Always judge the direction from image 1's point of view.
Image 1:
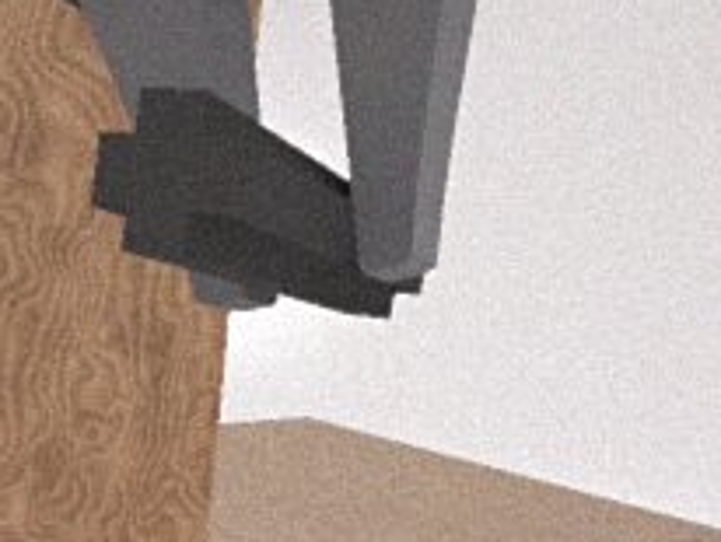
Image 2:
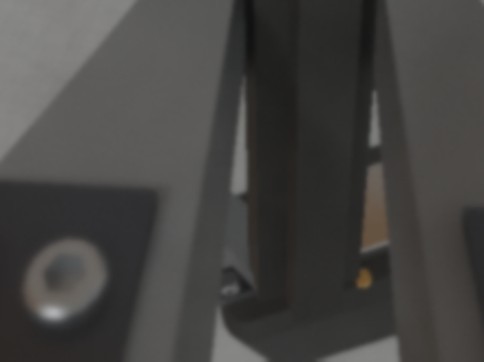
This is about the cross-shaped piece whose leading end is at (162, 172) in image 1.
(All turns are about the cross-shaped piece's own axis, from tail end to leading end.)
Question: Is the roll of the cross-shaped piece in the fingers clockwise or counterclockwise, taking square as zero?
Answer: clockwise

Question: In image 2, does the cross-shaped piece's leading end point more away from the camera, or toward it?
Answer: away

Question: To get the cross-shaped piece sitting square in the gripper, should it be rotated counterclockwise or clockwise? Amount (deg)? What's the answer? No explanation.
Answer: 17° counterclockwise
